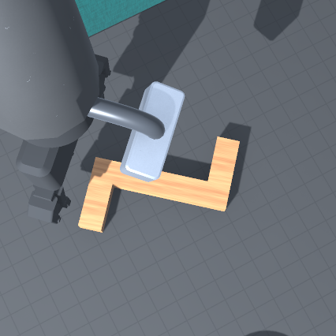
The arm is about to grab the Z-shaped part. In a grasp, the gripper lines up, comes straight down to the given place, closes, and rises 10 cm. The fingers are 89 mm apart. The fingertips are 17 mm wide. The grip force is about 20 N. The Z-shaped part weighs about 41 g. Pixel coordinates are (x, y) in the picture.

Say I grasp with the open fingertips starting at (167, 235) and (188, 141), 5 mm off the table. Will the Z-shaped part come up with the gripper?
Yes
